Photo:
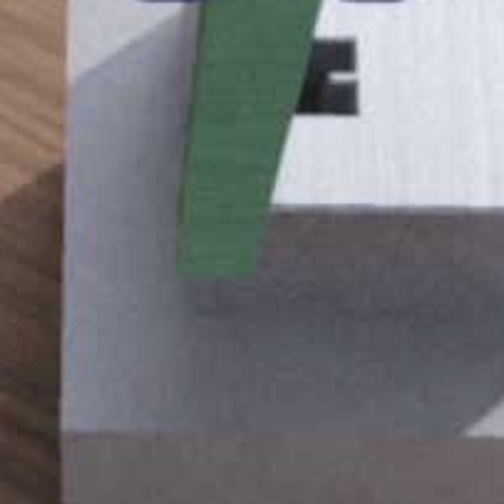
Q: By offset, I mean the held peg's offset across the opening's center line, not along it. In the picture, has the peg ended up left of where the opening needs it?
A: Yes

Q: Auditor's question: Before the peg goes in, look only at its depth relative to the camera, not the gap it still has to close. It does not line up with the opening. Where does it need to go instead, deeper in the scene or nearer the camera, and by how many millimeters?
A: Deeper in the scene, 22.5 mm

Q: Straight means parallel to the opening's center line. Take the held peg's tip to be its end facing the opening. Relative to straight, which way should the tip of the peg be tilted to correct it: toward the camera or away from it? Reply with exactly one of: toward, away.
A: toward
